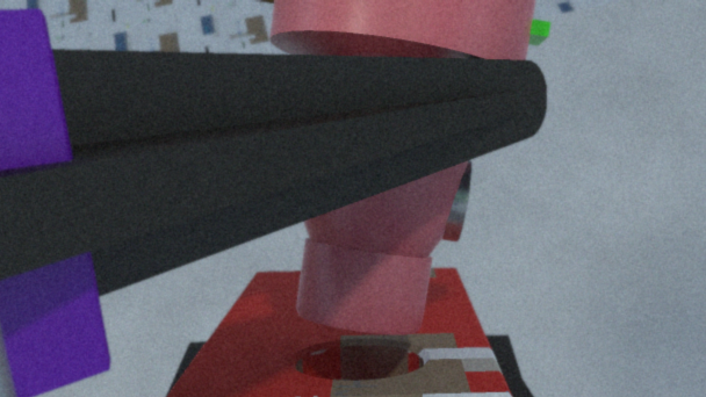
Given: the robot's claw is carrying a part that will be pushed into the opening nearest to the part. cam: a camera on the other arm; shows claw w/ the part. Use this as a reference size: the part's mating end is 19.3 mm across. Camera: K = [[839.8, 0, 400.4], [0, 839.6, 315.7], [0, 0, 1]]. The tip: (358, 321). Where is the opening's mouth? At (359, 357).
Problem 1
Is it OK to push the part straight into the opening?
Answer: Not yet. Swing the part's rear end 10° to the left and 6° toward the viewer, pivoting on its tip. Then guide it straight in.
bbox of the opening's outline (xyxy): [295, 339, 423, 378]
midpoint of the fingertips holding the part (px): (441, 98)
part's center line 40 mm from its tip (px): (398, 52)
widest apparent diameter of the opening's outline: 128 px
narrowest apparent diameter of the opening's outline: 38 px
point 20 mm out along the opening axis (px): (355, 228)
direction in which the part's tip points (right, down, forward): [-0.15, 0.98, 0.13]
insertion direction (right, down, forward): [0.02, 0.97, 0.25]
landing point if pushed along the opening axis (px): (359, 357)
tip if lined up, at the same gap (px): (358, 322)
